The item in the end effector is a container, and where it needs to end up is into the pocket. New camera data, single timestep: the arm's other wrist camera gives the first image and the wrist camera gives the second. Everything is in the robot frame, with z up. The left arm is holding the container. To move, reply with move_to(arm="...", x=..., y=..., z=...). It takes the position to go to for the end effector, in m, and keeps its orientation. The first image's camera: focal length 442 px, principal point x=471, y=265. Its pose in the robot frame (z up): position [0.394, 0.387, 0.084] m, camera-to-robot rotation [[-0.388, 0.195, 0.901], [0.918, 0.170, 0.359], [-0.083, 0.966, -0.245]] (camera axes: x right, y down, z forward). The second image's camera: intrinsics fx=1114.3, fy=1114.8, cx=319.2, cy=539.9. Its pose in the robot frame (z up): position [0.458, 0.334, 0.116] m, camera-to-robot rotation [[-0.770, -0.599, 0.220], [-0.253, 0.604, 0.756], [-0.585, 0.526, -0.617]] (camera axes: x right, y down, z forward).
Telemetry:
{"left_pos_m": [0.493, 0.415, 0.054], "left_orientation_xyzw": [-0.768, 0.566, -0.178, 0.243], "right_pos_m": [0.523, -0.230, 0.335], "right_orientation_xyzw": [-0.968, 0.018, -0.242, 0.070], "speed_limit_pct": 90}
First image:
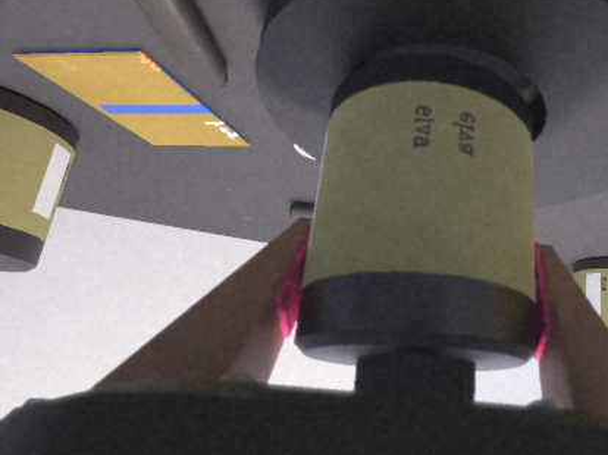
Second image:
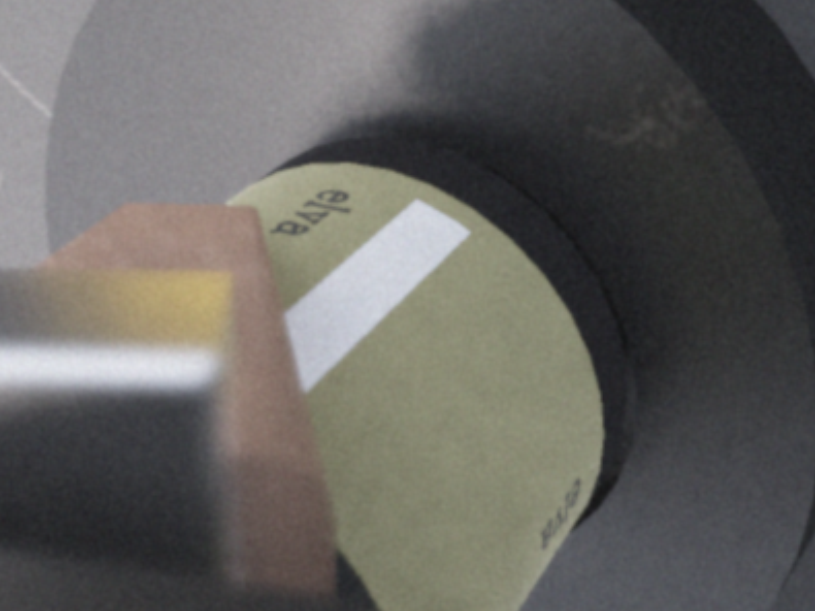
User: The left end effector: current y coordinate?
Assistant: 0.415
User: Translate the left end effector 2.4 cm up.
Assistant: move_to(arm="left", x=0.493, y=0.415, z=0.078)
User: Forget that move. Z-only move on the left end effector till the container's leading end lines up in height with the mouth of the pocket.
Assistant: move_to(arm="left", x=0.493, y=0.415, z=0.052)
